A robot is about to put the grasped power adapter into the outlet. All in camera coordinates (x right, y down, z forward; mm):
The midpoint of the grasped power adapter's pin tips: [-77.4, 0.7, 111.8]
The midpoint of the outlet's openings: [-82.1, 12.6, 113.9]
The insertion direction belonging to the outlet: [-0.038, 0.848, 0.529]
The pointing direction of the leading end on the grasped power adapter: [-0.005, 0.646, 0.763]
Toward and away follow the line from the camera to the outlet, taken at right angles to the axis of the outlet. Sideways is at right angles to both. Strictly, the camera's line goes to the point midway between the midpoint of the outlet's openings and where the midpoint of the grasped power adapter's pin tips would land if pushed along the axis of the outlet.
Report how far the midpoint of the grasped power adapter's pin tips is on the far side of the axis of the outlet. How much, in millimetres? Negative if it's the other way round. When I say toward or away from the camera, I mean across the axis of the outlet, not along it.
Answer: 0.7
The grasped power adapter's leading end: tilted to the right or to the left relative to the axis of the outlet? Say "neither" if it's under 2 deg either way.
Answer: right
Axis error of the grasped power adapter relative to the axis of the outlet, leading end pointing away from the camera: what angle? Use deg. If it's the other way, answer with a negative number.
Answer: 13
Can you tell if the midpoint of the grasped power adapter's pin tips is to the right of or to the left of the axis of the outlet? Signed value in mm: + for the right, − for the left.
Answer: 6.1
